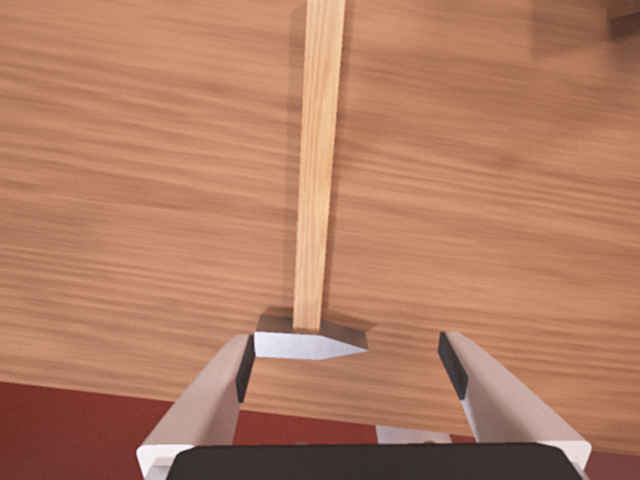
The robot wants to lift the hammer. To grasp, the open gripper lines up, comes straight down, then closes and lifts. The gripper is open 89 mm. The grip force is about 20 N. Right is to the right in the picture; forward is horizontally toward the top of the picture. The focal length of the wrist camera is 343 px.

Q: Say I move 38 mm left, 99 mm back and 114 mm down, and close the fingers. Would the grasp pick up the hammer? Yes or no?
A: No

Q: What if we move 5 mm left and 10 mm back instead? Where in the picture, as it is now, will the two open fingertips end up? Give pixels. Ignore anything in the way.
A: [246, 360] and [426, 357]

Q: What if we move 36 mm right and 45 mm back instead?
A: [328, 412] and [495, 411]

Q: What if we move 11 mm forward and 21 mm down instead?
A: [260, 302] and [428, 299]

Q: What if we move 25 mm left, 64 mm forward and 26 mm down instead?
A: [204, 202] and [386, 198]

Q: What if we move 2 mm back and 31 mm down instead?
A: [264, 312] and [420, 310]

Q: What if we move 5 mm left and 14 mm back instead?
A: [247, 367] and [424, 364]

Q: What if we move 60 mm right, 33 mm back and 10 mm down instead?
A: [370, 382] and [533, 380]

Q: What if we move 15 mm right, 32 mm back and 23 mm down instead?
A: [292, 363] and [445, 361]
